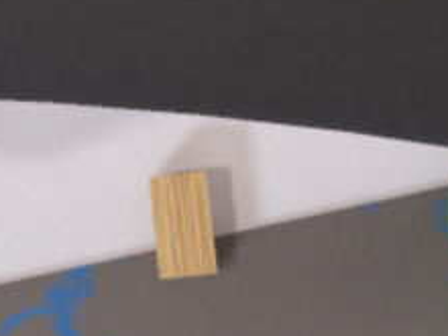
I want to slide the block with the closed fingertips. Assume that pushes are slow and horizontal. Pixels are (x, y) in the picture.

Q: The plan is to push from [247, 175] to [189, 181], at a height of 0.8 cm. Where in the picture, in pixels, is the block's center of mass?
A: [182, 226]

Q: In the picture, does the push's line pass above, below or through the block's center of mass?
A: Above it

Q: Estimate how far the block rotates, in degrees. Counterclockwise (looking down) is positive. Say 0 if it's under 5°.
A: 29
